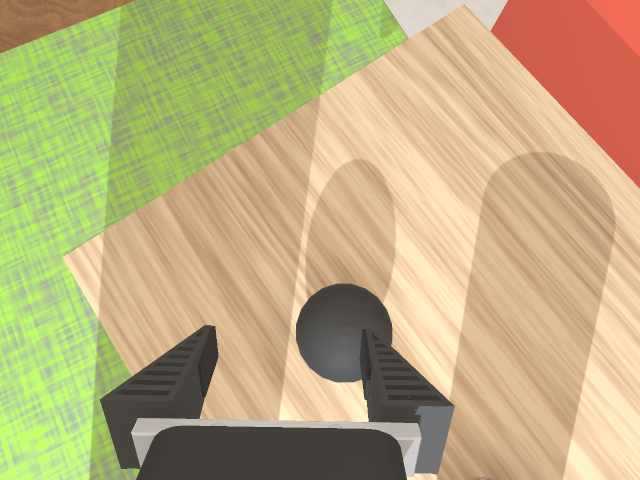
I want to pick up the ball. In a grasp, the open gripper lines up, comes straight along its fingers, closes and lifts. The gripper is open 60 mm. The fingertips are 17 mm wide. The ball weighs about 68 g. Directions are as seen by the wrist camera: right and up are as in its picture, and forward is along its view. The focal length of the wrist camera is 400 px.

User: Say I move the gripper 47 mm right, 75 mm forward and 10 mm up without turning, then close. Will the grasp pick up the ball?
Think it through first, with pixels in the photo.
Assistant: Open fingertips: (326, 293) and (425, 295)
Their height above the table: 44 mm
Way in: a finger hits the ball at (326, 330).
Answer: No
